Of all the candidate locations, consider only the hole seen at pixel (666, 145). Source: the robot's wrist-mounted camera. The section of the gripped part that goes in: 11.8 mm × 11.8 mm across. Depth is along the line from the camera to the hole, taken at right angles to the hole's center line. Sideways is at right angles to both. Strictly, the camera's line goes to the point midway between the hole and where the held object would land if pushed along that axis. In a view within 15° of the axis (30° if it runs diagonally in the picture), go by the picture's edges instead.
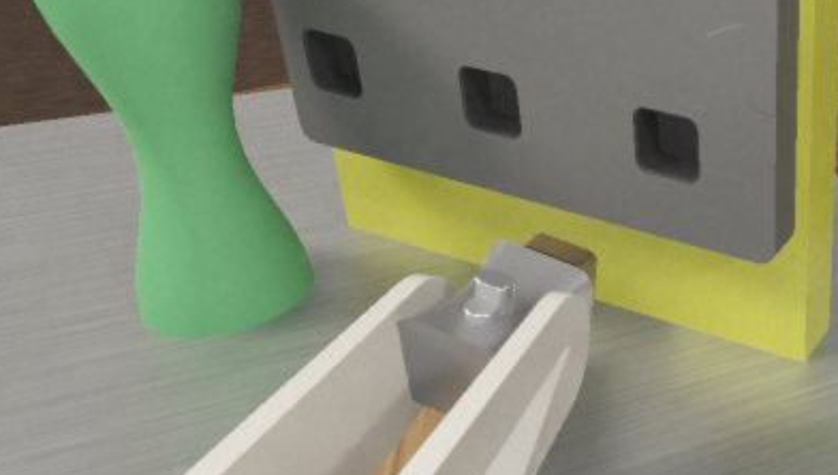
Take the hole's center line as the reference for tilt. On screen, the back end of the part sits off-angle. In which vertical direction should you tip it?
Up

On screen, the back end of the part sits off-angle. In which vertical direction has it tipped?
Down

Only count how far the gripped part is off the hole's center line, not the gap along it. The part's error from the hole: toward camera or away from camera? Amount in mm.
Away from camera, 12.3 mm.

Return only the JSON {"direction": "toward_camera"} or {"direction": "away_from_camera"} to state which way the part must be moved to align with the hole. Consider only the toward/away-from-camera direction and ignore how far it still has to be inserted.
{"direction": "toward_camera"}

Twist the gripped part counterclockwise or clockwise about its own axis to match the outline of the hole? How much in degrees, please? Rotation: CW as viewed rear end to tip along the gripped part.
Counterclockwise, 9°

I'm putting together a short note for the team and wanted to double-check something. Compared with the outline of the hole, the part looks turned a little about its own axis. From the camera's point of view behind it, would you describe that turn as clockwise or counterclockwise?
Clockwise

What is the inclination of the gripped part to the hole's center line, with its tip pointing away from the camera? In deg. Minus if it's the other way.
3

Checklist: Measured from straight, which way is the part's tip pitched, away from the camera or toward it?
The tip is pitched 3° away from the camera.

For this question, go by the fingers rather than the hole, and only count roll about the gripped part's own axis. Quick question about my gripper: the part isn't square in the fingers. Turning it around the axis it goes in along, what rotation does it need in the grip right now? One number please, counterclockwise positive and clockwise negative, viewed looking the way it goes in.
9°

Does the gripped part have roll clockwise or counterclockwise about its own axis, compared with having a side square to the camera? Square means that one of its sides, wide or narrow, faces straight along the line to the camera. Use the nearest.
Counterclockwise

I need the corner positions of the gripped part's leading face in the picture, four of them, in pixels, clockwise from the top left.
[536, 230], [598, 253], [593, 307], [534, 284]

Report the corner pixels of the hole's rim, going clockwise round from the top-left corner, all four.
[634, 108], [695, 122], [697, 183], [638, 168]

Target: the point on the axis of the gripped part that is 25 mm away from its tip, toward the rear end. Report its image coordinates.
[466, 361]

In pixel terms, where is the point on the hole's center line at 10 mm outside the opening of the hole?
[634, 170]

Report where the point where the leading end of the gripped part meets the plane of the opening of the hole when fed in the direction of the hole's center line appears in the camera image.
[647, 200]

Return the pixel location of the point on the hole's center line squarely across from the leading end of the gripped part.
[583, 210]
